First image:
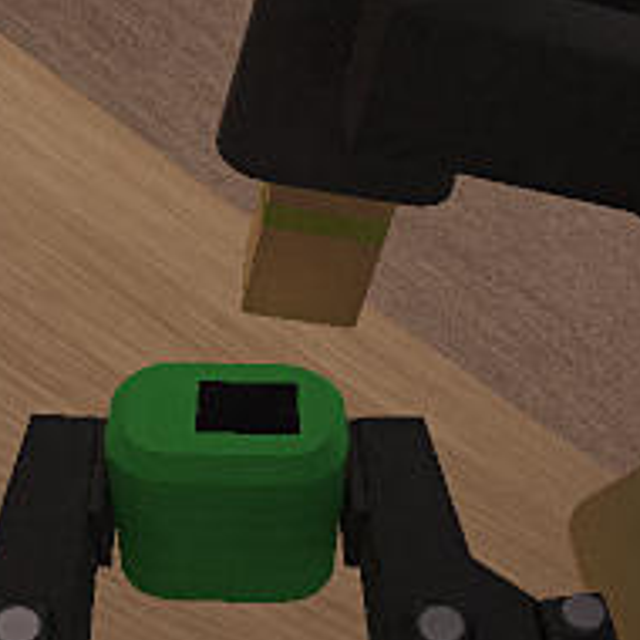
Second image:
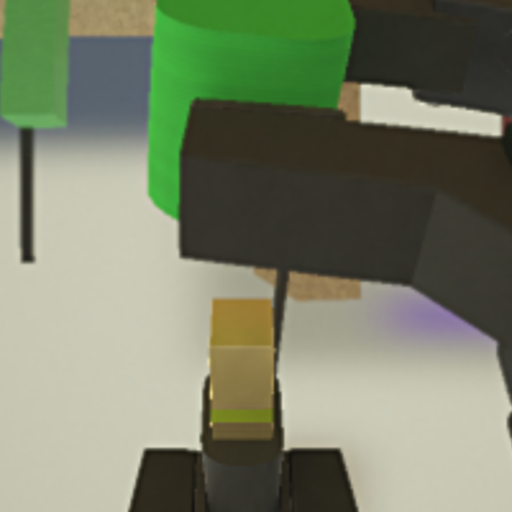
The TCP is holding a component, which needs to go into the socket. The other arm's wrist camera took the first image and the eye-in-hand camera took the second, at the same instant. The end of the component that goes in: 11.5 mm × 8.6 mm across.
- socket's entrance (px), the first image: (247, 407)
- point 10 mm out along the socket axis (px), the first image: (249, 340)
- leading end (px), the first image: (297, 293)
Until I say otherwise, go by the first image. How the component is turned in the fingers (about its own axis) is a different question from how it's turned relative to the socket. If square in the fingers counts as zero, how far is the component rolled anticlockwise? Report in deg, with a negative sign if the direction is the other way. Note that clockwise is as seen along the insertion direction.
0
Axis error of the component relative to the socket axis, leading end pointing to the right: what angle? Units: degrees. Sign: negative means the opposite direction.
-9
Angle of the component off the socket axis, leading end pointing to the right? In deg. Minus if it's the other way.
-9
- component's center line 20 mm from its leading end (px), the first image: (343, 128)
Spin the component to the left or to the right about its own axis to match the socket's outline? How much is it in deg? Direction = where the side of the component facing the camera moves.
0°
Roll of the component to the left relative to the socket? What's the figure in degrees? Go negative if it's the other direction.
0
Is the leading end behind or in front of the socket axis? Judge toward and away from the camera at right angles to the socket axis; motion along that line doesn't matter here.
in front
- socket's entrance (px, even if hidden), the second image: (232, 184)
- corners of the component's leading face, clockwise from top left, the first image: (245, 260), (346, 275), (351, 328), (243, 313)
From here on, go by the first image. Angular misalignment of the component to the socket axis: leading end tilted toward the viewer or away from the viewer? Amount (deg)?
away, 5°
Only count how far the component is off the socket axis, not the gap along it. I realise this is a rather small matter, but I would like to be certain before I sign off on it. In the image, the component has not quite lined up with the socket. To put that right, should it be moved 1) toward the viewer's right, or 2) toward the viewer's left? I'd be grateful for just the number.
2
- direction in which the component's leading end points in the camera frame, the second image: [0.05, -0.86, -0.51]
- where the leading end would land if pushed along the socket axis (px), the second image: (256, 210)
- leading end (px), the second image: (241, 320)
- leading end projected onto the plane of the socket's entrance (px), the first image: (289, 426)
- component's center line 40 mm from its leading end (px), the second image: (243, 508)
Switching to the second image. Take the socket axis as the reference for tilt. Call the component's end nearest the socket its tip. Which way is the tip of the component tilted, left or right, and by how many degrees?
Left, 6 degrees
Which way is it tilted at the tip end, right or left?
left
